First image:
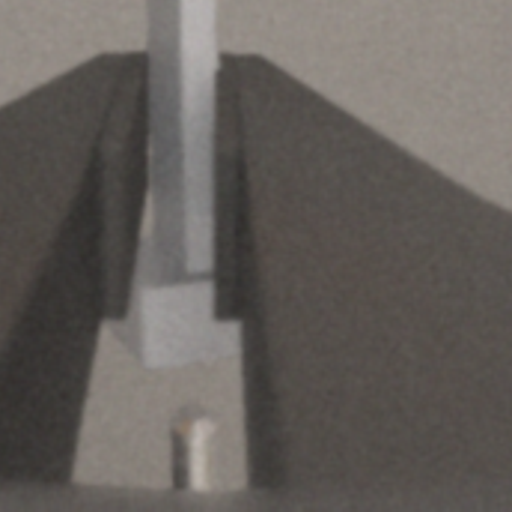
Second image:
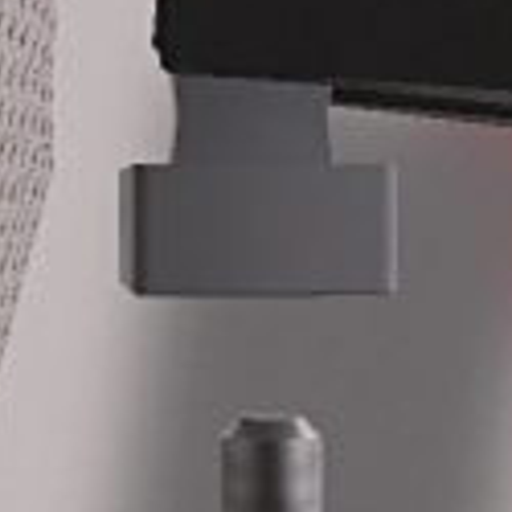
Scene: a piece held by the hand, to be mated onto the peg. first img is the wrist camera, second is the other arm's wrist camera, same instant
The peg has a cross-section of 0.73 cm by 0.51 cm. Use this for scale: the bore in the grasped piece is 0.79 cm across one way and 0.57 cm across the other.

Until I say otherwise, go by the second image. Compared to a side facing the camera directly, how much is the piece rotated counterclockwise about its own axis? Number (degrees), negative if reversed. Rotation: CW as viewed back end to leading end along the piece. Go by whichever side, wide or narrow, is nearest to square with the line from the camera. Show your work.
Across its leading end, its midline runs from (125, 292) to (372, 289)
Square to the camera, that would run from (125, 291) to (375, 290)
So it's rolled about 8° counterclockwise
Final answer: +8
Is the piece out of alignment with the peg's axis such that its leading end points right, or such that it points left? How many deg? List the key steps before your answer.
Leading end at (250, 290)
10 mm back along its center line: (250, 151)
If it were straight, that would be at (250, 151)
The difference has a component of 0.0 px left
At about 13.99 px/mm, that's 0.0 / 13.99 = 0.0 mm
Its back end leans asin(0.0 / 10) = 0° that way
Final answer: 0 deg
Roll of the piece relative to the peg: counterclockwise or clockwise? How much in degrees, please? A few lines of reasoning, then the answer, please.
Across its leading end, its midline runs from (125, 292) to (372, 289)
Matched to the peg, that would run from (126, 290) to (375, 290)
So it's rolled about 11° counterclockwise
Final answer: 11 deg counterclockwise
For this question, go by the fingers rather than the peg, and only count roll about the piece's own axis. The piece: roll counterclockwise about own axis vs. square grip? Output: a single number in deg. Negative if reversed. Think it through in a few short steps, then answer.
Across its leading end, its midline runs from (125, 292) to (372, 289)
Square in the fingers, that would run from (131, 289) to (374, 292)
So it's rolled about 21° counterclockwise
Final answer: +21
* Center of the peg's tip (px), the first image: (193, 411)
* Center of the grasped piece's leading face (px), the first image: (188, 331)
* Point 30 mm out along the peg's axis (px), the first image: (186, 149)
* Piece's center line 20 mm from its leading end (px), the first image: (183, 154)
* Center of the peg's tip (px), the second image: (271, 417)
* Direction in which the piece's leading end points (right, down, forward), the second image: [0.00, 1.00, 0.04]
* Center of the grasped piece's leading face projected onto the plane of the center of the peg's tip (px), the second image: (250, 417)
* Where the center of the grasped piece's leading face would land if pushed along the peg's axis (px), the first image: (190, 406)
